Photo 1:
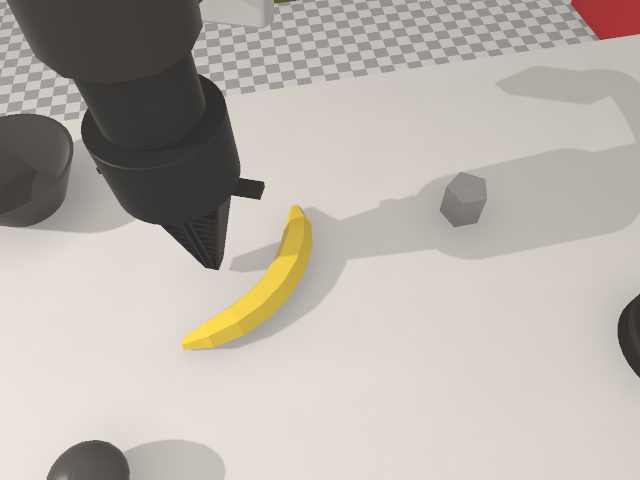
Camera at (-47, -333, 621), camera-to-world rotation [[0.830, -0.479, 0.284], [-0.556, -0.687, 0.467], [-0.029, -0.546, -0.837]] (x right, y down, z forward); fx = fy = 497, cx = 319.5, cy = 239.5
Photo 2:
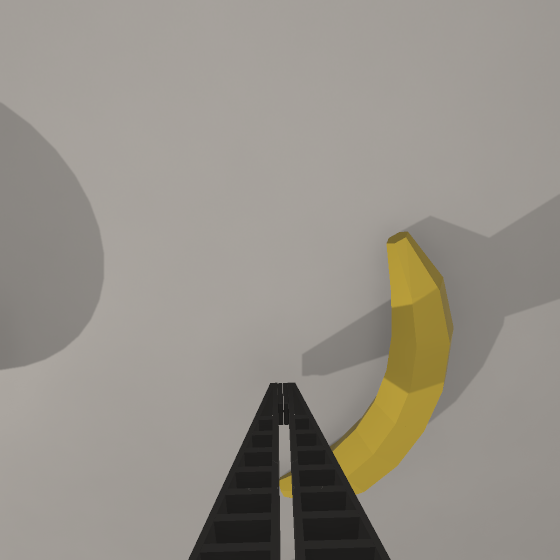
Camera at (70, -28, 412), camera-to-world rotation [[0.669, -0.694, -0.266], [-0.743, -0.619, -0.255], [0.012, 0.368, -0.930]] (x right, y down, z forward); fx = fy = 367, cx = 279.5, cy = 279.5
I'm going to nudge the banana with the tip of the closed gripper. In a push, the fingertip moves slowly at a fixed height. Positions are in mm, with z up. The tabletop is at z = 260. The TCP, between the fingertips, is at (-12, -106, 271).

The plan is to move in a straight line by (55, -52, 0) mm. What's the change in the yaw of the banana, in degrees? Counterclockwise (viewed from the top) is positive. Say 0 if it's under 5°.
-15

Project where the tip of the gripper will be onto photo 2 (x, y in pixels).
(444, 382)

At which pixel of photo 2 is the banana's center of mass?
(384, 403)

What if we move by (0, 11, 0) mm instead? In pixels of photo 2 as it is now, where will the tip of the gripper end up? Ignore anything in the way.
(265, 381)

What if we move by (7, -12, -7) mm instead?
(310, 388)

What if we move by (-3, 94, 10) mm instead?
(96, 281)
